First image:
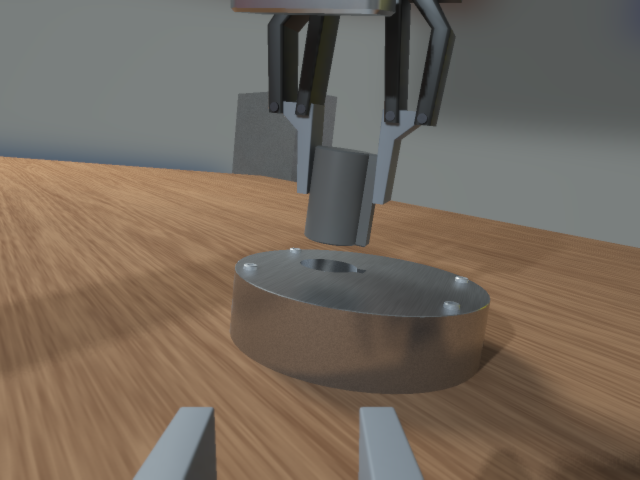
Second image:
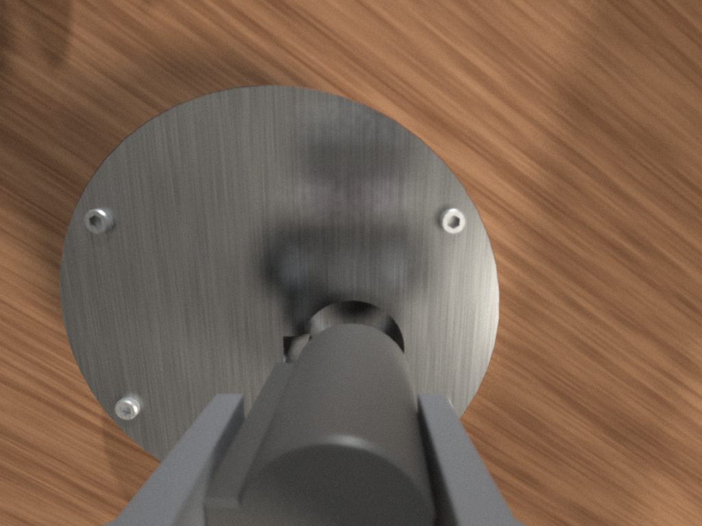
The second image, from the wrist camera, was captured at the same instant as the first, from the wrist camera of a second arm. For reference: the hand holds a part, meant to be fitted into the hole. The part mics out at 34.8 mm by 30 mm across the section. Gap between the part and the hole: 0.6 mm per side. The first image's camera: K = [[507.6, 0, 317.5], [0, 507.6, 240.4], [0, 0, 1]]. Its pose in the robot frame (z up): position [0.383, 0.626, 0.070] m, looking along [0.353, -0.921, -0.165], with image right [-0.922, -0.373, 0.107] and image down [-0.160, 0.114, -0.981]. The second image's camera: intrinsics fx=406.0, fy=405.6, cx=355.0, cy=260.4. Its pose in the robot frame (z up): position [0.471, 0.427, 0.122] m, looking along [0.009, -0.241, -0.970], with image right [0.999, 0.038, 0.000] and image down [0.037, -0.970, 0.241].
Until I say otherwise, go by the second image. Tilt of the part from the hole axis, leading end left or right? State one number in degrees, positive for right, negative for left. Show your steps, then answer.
Leading end at [352, 376]
30 mm back along its center line: [343, 450]
If it were straight, that would be at [350, 458]
The difference has a component of 7.8 px left
At about 5.26 px/mm, that's 7.8 / 5.26 = 1.5 mm
Its tail end leans asin(1.5 / 30) = 3° that way, so its leading end points right
=> 3

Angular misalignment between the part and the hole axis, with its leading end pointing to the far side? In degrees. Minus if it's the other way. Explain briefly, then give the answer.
Leading end at [352, 376]
30 mm back along its center line: [343, 450]
If it were straight, that would be at [350, 458]
The difference has a component of 6.9 px to the near side
At about 4.49 px/mm, that's 6.9 / 4.49 = 1.5 mm
Its tail end leans asin(1.5 / 30) = 3° that way, so its leading end points to the far side
=> 3

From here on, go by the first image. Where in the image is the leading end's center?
[331, 239]

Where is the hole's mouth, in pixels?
[328, 265]

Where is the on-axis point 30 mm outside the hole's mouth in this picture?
[334, 210]

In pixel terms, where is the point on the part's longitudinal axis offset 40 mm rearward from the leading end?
[342, 164]

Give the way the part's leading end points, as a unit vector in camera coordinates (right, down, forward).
[-0.13, 0.96, 0.23]

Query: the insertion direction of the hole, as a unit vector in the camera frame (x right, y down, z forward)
[-0.11, 0.98, 0.16]

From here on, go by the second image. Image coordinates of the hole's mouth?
[352, 350]

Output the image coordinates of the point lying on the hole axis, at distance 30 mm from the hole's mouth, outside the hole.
[351, 410]

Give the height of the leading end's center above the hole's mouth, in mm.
14.5 mm

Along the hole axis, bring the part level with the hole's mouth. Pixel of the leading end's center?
[352, 351]

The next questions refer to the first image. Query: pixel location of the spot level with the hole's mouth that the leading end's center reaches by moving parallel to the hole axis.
[328, 265]

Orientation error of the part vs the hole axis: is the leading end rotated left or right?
Left

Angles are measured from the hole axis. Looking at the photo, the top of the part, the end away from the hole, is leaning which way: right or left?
right
